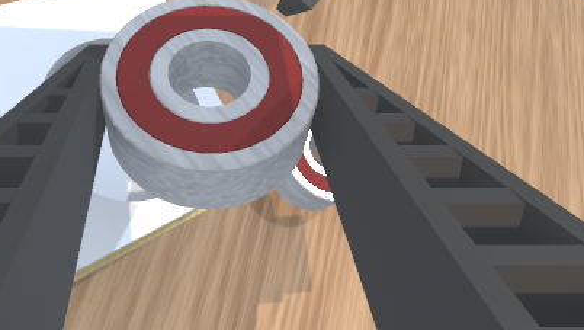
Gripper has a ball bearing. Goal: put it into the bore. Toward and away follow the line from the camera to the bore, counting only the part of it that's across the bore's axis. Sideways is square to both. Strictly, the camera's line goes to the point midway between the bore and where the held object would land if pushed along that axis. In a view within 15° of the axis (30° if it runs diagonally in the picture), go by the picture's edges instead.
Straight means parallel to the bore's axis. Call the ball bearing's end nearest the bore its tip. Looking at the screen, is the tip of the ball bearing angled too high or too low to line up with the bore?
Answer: Too low
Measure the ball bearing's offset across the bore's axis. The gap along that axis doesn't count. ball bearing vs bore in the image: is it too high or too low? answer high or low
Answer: low
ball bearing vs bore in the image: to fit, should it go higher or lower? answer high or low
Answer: high
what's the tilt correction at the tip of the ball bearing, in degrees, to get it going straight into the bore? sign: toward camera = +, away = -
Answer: +9.4°
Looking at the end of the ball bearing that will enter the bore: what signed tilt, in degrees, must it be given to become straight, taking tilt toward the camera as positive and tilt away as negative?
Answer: 9.4°
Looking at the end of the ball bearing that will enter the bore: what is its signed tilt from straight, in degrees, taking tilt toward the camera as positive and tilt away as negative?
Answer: -9.4°
